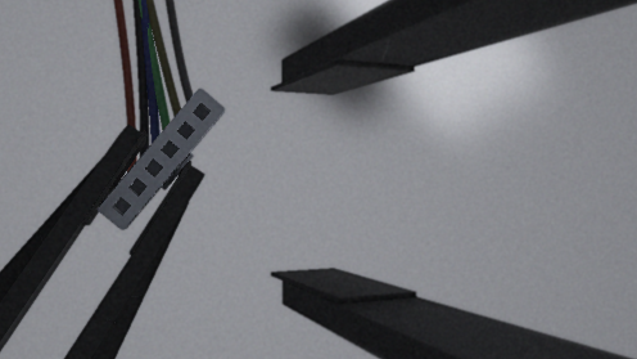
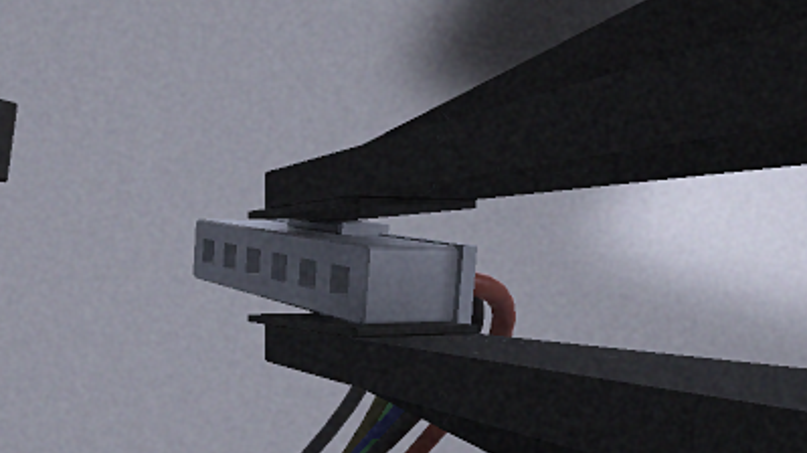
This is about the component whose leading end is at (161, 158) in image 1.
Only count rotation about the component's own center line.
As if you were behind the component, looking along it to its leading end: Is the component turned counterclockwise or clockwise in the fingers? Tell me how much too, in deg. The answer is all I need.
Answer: Counterclockwise, 7°
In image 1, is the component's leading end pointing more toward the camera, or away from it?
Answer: Toward
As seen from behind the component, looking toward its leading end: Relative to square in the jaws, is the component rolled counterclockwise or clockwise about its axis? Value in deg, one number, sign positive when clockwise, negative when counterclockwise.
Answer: -7
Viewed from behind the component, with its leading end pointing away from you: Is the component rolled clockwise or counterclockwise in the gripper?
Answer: Counterclockwise
